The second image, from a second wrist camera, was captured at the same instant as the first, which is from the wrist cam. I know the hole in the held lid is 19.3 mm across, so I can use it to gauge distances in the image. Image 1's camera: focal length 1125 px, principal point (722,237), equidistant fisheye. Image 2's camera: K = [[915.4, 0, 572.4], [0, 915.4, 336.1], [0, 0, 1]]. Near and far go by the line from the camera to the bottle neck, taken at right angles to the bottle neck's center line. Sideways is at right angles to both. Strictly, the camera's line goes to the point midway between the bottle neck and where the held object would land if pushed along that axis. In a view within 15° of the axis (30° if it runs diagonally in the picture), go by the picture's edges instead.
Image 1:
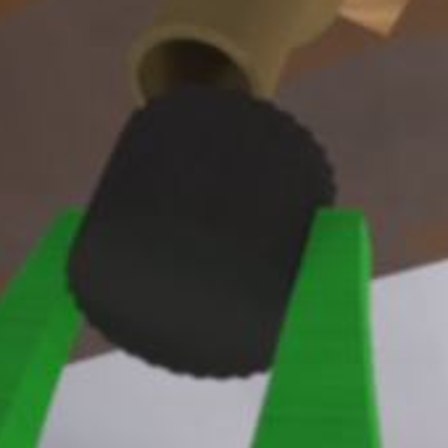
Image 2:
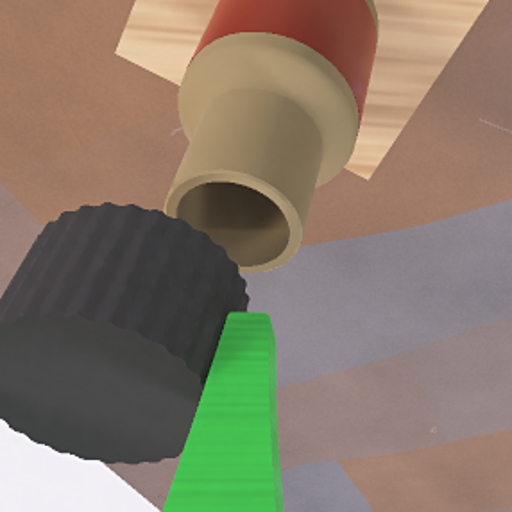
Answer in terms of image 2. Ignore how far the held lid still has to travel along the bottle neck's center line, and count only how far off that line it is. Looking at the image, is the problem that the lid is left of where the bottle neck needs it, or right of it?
It's left of it.

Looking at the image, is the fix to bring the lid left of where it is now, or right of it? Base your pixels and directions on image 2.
The fix is to bring it right.
